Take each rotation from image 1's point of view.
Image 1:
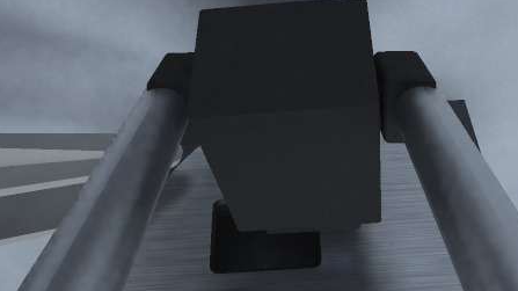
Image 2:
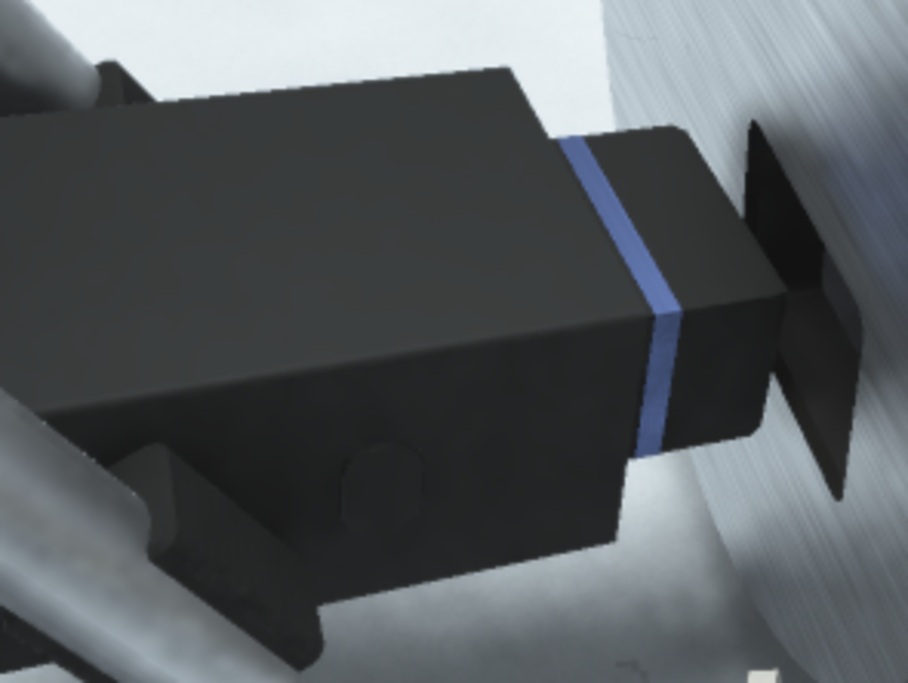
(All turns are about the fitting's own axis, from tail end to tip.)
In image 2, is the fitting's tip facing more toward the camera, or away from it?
Away
